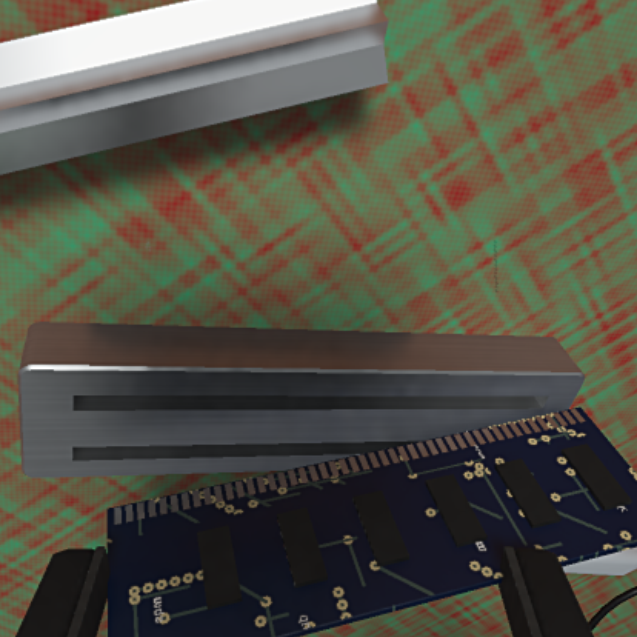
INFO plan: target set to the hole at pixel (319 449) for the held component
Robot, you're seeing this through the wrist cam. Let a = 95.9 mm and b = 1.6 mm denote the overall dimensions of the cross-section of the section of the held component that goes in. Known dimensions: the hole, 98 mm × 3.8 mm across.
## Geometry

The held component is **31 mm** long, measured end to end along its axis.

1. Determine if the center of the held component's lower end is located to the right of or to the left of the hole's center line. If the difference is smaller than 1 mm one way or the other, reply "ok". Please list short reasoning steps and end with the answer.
Leading end at (360,456), hole at (319,449)
Gap along the axis ≈ 8.9 mm
Pushed straight in, it lands at (348,422)
Its miss has a component of 36.1 px to the right
Scale that way ≈ 4.82 px/mm
Offset = 36.1 / 4.82 = 7.5 mm
Answer: right
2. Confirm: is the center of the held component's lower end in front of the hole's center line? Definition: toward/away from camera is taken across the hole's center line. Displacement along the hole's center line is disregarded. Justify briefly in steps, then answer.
Leading end at (360,456), hole at (319,449)
Gap along the axis ≈ 8.9 mm
Pushed straight in, it lands at (348,422)
Its miss has a component of 16.2 px toward the viewer
Scale that way ≈ 3.2 px/mm
Offset = 16.2 / 3.2 = 5.1 mm
Answer: yes
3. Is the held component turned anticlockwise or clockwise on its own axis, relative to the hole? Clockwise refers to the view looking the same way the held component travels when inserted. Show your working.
Across its leading end, its midline runs from (121,507) to (568,411)
Matched to the hole, that would run from (118,471) to (555,444)
So it's rolled about 12° anticlockwise
Answer: anticlockwise
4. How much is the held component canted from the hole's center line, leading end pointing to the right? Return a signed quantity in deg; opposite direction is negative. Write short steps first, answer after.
Leading end at (360,456)
30 mm back along its center line: (419,599)
If it were straight, that would be at (410,603)
The difference has a component of 10.1 px to the right
At about 6.31 px/mm, that's 10.1 / 6.31 = 1.6 mm
Its rear end leans asin(1.6 / 30) = 3° that way, so its leading end points to the left
Answer: -3
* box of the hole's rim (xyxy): [75, 439, 524, 460]
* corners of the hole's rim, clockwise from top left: (75,447), (524,439), (518,450), (75,460)
